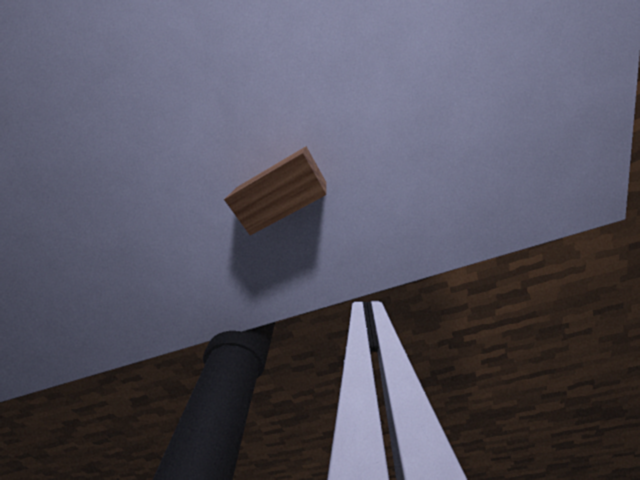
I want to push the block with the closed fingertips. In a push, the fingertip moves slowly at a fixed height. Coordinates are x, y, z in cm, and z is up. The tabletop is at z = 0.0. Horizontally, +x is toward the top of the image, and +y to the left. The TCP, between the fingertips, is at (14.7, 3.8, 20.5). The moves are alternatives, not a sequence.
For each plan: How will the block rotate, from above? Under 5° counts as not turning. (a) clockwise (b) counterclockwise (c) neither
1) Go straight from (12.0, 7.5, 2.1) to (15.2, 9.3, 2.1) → b
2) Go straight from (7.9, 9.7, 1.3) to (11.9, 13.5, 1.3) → a
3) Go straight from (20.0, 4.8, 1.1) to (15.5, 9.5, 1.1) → c
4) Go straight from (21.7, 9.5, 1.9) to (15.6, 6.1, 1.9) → a
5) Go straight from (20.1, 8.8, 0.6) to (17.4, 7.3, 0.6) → a
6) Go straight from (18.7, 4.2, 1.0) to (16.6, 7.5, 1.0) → c
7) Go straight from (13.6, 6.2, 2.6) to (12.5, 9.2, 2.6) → c
